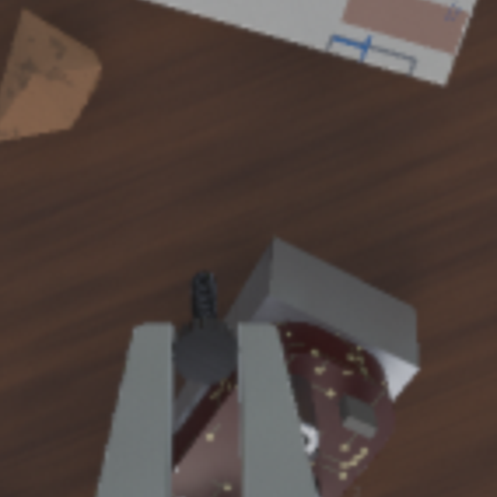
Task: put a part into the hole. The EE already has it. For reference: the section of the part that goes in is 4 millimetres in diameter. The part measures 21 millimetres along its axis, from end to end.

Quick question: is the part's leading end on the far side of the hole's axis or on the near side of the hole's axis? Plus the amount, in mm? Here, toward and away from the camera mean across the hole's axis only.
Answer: 36.4 mm to the near side
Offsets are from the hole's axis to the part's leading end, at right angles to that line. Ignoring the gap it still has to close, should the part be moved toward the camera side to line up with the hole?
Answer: No
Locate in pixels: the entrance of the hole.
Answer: (295, 441)
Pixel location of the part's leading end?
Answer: (203, 281)
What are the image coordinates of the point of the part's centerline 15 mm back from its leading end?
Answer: (205, 332)
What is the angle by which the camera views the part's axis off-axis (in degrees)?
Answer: 30
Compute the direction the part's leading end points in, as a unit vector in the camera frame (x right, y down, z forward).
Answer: [-0.01, -0.42, 0.91]
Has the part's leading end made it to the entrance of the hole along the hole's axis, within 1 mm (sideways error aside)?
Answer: No
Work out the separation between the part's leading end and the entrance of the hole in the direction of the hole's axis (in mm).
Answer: 2.9
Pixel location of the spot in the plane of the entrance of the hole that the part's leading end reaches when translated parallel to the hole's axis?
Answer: (203, 271)
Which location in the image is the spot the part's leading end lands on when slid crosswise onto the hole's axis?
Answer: (297, 452)
